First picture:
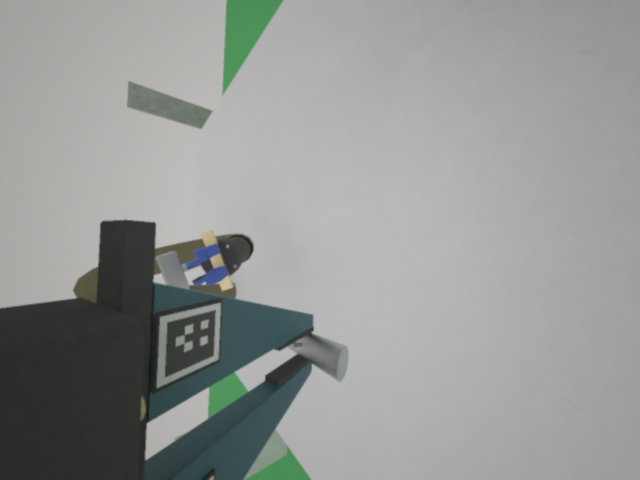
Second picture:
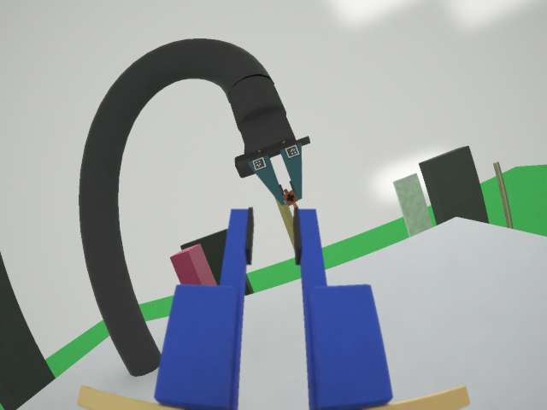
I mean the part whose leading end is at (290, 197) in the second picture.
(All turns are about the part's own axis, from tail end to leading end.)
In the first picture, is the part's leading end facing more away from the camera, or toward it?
Away
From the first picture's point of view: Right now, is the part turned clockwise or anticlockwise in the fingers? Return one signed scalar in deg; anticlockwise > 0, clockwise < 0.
-12.7
